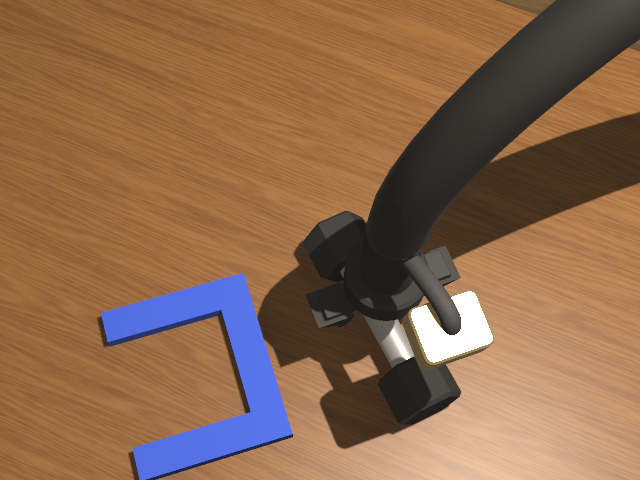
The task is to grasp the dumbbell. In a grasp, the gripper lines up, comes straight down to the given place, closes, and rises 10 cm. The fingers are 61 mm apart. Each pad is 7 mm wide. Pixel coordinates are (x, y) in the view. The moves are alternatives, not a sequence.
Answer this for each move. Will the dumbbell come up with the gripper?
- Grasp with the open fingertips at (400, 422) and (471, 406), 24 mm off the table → No
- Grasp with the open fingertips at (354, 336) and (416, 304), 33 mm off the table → No
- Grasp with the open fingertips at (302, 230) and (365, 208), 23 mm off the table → No
